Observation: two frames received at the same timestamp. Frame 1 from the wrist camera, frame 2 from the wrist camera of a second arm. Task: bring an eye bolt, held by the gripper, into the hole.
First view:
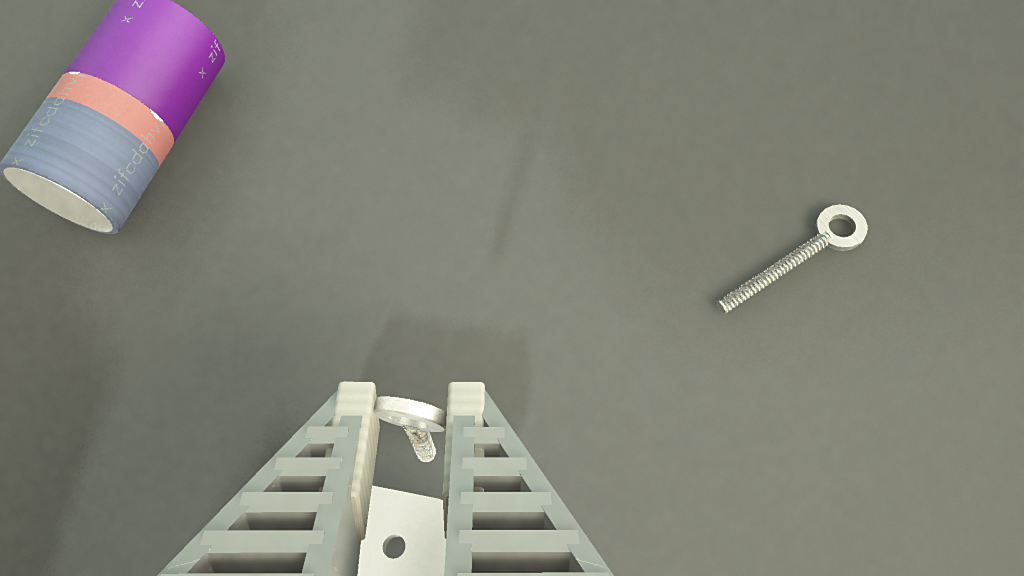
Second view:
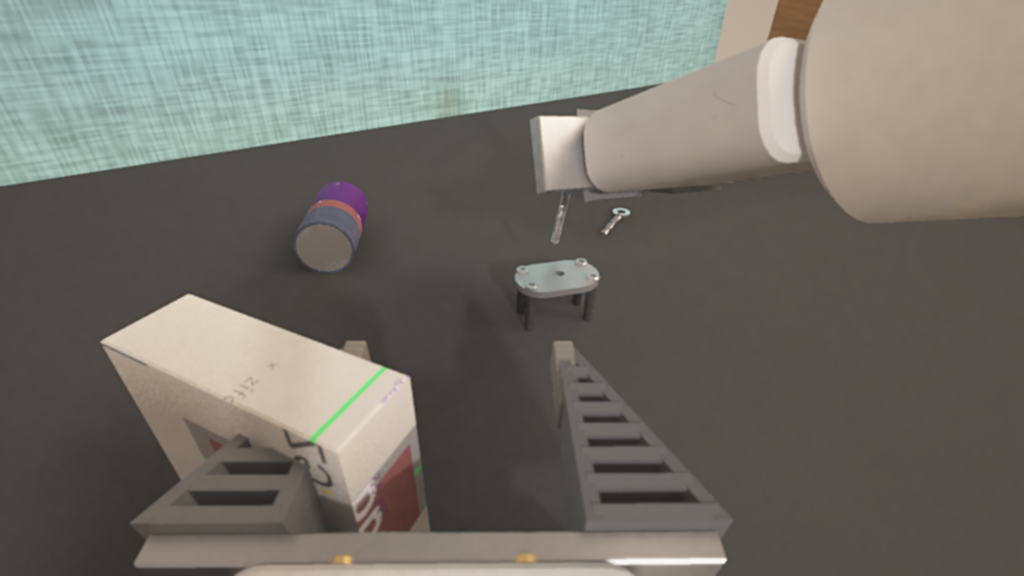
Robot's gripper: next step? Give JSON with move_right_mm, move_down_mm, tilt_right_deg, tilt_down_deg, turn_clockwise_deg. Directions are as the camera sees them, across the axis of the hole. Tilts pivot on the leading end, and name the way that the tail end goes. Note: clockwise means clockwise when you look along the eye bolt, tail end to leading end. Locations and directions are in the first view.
{"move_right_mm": -7.3, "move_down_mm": 17.5, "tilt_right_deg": -6, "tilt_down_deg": -5, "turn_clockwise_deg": 0}
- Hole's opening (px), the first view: (394, 546)
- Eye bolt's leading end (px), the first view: (426, 452)
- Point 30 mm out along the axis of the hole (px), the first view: (358, 521)
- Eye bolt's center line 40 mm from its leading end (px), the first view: (410, 413)
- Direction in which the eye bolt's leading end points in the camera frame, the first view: [-0.02, 0.34, 0.94]
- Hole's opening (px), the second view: (559, 273)
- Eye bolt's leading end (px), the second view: (554, 242)
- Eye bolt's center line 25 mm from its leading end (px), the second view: (565, 197)
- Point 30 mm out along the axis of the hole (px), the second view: (564, 217)
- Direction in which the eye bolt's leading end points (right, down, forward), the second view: [-0.16, 0.81, 0.56]
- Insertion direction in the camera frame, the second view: [-0.02, 0.83, 0.55]
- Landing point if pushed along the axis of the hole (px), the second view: (553, 254)
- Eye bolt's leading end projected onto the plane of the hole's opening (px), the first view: (432, 461)
